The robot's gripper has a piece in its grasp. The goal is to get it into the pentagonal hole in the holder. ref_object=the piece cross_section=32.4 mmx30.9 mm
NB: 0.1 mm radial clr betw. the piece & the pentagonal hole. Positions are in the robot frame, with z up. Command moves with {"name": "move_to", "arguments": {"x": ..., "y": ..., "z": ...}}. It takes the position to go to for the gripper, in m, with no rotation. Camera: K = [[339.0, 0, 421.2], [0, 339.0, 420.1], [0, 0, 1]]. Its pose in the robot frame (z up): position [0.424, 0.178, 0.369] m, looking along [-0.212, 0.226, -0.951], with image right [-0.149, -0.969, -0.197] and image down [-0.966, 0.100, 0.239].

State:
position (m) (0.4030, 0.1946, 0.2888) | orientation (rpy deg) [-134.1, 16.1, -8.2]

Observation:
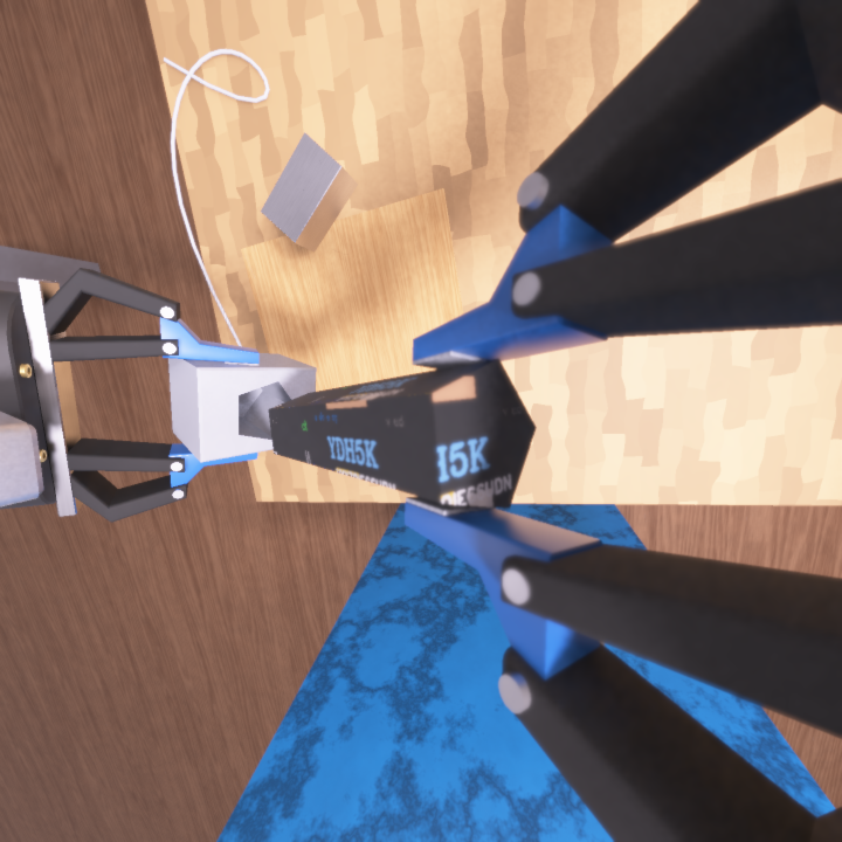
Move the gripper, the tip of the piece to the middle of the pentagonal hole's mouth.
{"name": "move_to", "arguments": {"x": 0.4106, "y": 0.2190, "z": 0.2781}}
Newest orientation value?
[-134.1, 16.1, -8.2]
